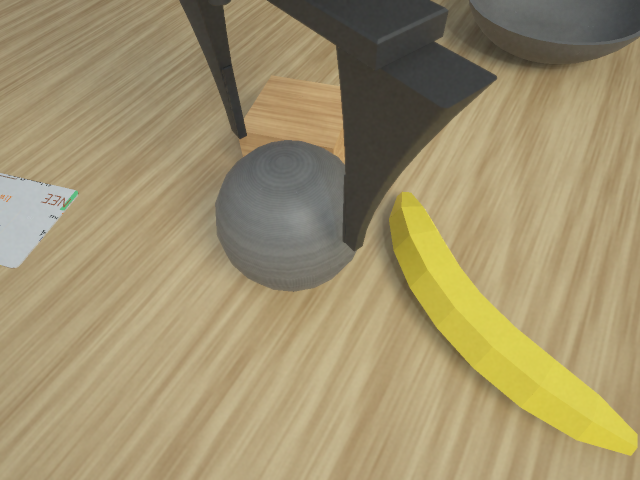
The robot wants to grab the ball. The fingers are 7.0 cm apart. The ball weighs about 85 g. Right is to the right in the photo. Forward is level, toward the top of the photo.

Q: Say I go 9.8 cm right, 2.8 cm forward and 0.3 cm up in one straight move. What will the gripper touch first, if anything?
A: Nothing
